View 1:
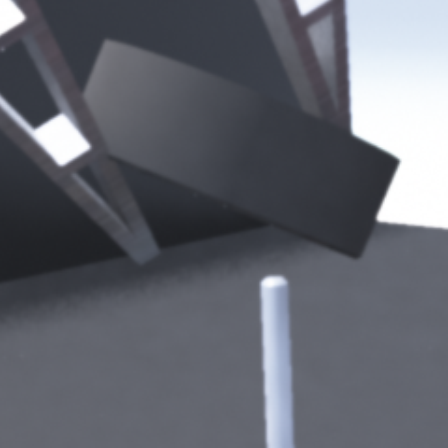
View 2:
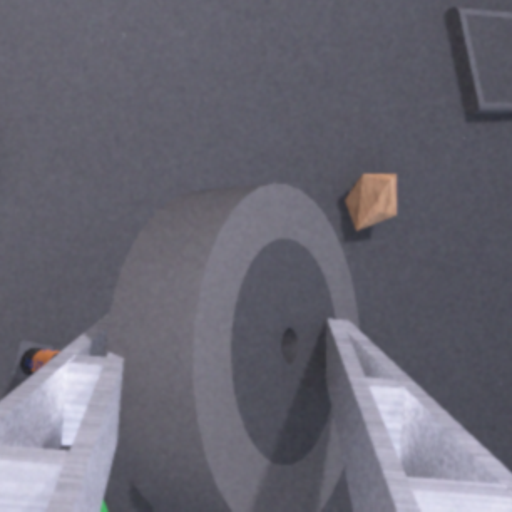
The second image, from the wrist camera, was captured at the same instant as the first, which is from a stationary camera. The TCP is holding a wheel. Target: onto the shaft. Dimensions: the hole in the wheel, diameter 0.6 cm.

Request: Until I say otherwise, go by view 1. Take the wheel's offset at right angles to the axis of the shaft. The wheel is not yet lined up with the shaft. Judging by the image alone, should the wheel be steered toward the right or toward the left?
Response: Toward the right
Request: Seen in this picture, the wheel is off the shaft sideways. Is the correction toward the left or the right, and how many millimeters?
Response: Toward the right, 10.8 mm
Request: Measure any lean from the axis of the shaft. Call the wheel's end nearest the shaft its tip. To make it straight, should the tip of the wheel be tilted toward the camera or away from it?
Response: The tip should be tilted 8.3° away from the camera.
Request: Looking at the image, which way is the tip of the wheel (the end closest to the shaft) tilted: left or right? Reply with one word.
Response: left
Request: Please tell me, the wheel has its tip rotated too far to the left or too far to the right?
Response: Too far to the left.
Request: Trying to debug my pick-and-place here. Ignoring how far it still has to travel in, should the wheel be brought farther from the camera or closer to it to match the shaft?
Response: Closer
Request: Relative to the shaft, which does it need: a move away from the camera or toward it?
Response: toward
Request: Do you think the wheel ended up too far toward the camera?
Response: No
